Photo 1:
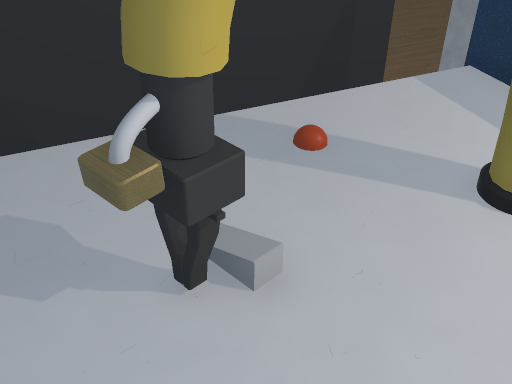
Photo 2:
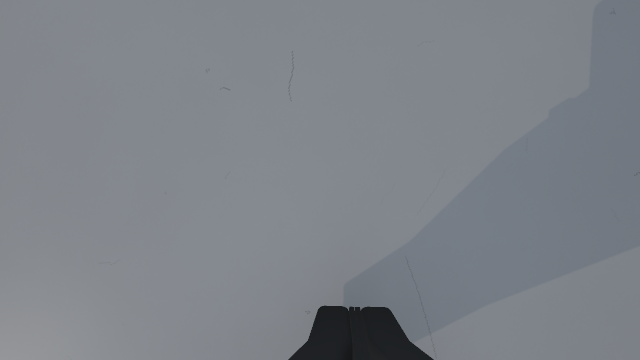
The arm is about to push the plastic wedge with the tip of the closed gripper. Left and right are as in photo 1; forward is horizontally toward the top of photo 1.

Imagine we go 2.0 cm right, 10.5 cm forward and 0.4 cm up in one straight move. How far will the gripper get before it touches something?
About 3.0 cm
